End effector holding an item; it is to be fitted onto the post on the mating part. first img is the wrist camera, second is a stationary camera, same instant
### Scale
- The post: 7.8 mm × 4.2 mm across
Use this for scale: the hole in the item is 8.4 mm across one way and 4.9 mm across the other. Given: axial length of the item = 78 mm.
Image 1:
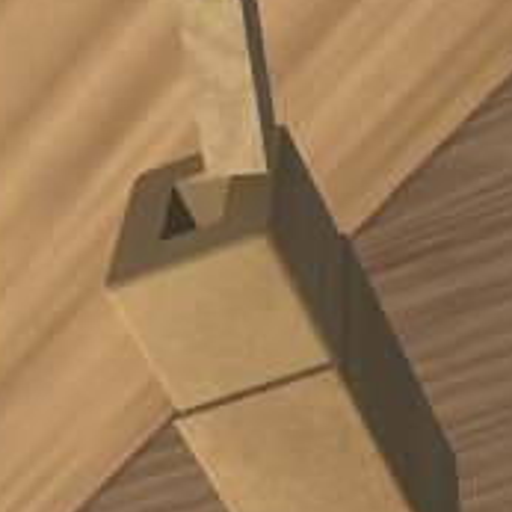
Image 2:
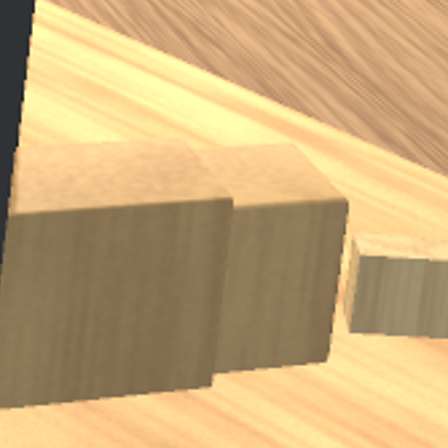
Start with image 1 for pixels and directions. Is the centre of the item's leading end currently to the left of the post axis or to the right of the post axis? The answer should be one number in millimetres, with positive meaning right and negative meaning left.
-3.8
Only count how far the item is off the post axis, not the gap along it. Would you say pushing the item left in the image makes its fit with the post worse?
Yes
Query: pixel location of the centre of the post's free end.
(242, 148)
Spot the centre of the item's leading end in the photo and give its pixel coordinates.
(197, 200)
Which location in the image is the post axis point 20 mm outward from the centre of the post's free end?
(279, 373)
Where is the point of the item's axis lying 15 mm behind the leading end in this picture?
(283, 357)
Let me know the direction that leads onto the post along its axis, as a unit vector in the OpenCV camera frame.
[-0.08, -0.81, -0.57]
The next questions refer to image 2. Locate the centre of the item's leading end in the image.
(310, 250)
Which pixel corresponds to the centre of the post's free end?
(351, 282)
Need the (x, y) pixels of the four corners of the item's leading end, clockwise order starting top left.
(292, 138), (351, 200), (329, 366), (272, 296)
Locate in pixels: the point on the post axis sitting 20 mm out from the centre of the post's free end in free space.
(130, 269)
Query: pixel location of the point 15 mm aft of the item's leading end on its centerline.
(157, 263)
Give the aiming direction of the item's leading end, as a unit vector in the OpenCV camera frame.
[0.94, 0.00, 0.35]
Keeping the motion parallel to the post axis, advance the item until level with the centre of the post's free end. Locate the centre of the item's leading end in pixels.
(346, 252)
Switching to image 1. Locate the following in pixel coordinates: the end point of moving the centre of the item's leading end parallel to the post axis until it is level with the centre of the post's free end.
(189, 159)
